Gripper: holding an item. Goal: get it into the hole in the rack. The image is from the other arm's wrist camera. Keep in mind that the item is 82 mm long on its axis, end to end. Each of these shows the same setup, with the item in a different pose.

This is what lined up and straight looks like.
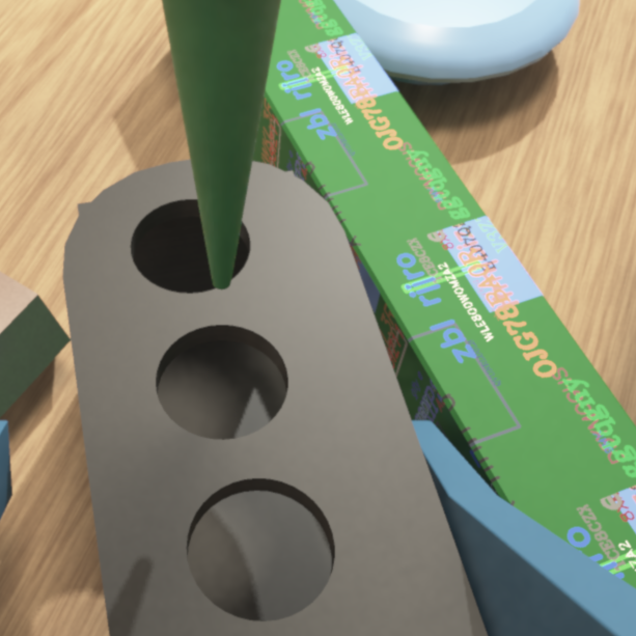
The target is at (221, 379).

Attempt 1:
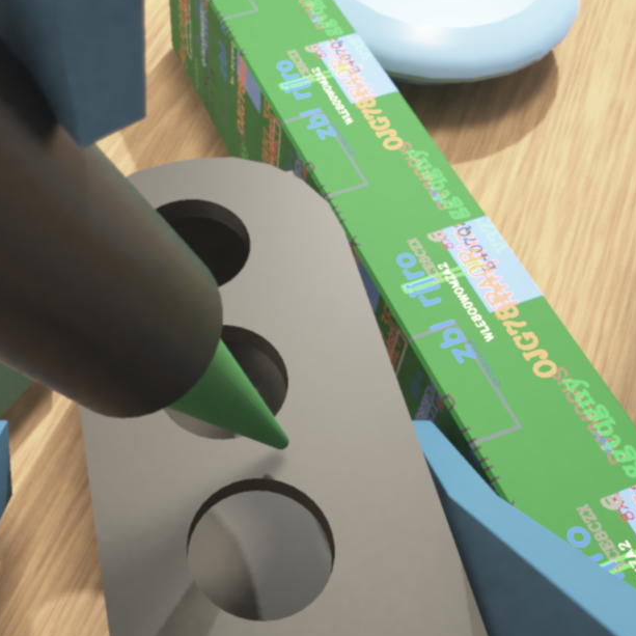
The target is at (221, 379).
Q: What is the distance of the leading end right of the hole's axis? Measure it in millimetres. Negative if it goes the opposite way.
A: 8.2
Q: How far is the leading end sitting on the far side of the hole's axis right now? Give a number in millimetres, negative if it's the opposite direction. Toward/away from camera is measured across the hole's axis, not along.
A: -10.5
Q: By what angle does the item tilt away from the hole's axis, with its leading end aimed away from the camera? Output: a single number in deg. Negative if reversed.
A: 14
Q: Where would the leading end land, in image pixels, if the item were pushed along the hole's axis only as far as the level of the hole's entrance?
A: (279, 453)

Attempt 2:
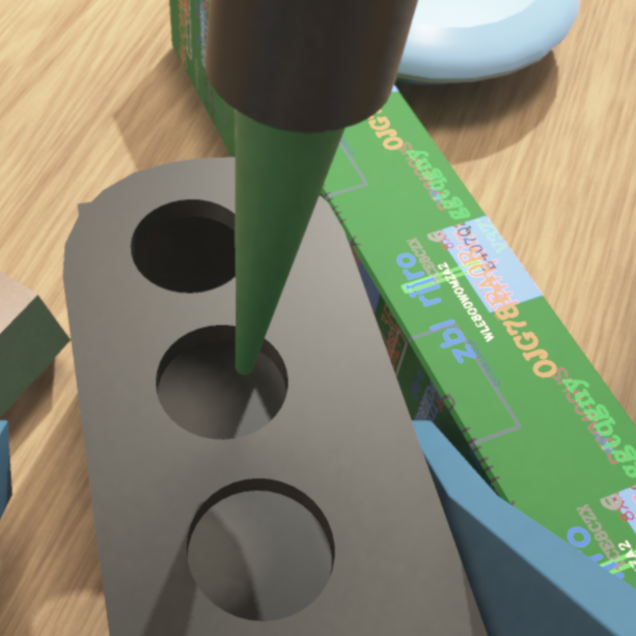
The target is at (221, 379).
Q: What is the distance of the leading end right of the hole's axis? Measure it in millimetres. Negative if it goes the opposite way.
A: 2.8
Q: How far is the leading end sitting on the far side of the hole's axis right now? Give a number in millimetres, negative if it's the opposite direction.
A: -5.1
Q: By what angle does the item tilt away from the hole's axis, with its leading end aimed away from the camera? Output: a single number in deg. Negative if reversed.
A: -3
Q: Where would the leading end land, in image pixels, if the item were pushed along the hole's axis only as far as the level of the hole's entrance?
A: (242, 413)

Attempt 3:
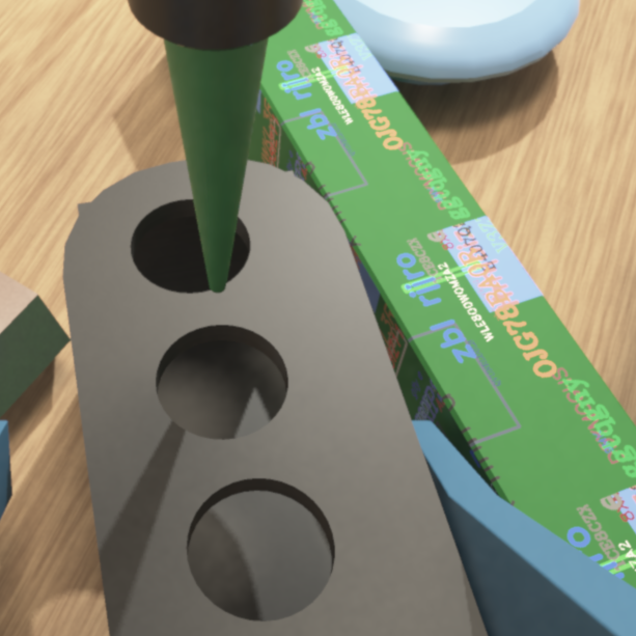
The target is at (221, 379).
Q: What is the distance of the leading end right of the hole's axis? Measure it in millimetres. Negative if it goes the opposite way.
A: -0.5
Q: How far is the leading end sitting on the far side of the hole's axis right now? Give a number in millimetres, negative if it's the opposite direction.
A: 7.0
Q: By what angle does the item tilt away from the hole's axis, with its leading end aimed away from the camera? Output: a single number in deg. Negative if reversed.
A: 0
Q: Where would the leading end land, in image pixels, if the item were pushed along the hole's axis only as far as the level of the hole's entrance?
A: (218, 336)

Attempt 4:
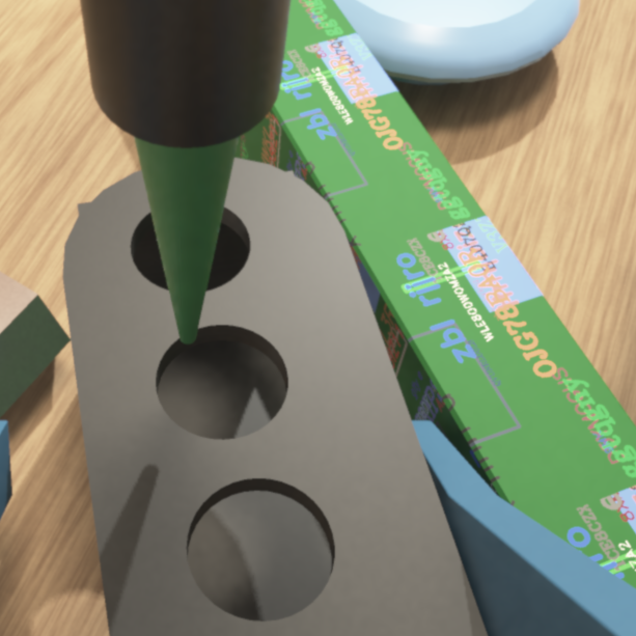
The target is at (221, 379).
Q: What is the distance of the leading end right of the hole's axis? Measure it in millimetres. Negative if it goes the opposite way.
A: -4.3
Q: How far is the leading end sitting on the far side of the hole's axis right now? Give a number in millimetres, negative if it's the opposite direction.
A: -0.3
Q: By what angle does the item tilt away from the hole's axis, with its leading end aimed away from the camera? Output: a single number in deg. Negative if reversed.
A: 4
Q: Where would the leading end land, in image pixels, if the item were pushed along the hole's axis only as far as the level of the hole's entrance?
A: (190, 383)

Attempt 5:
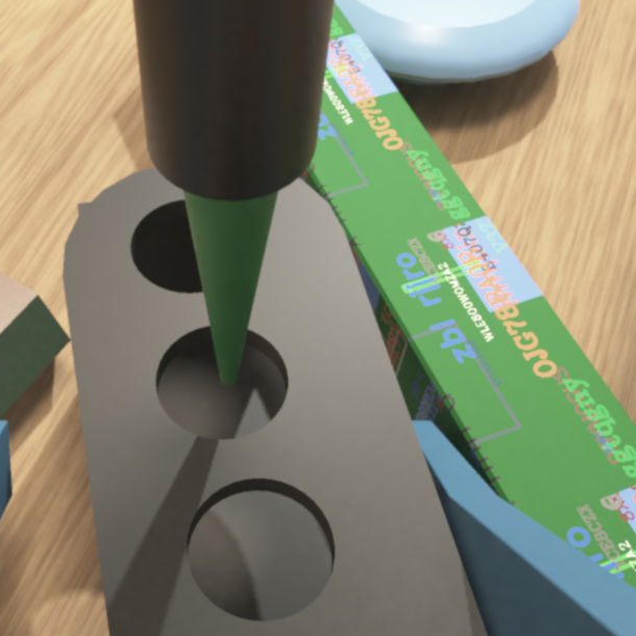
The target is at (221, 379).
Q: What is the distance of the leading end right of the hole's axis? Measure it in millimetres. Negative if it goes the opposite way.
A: 0.9
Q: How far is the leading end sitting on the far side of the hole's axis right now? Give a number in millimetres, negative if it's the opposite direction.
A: -1.4
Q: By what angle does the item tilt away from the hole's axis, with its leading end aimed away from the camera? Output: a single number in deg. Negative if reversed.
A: 0
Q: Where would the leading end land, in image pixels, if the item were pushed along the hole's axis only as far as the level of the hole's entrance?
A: (228, 388)

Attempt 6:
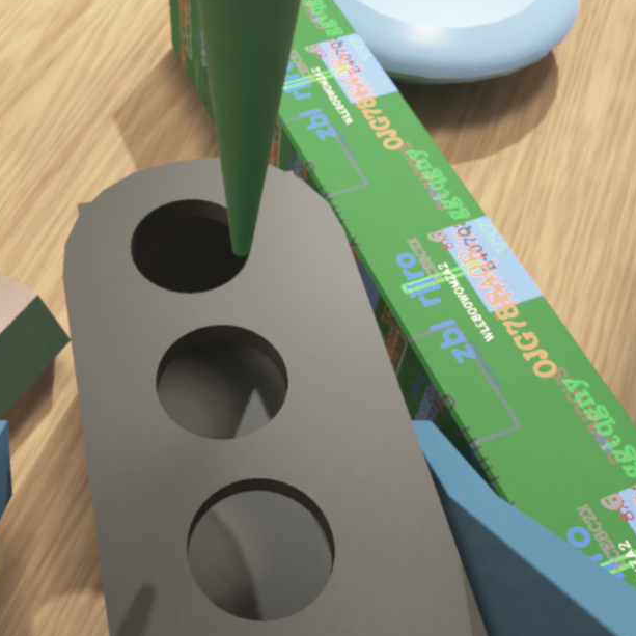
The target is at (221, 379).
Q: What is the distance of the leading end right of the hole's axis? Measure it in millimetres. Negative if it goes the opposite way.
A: 2.2
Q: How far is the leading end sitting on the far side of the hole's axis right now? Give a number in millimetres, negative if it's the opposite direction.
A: 1.7
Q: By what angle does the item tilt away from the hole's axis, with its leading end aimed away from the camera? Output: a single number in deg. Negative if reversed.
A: 0
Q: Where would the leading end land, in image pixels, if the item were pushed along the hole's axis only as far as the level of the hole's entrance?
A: (238, 369)

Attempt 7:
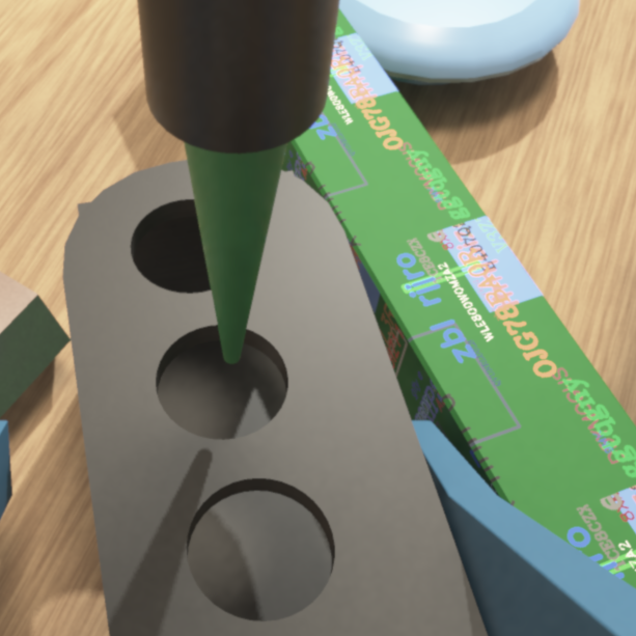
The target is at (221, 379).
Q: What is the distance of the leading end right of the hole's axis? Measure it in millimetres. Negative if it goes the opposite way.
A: 1.3
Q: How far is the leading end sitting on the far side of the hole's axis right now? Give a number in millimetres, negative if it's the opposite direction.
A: -1.6
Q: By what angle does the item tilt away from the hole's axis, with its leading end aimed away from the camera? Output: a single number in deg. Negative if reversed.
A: 0
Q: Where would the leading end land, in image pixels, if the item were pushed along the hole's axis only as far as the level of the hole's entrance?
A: (231, 390)
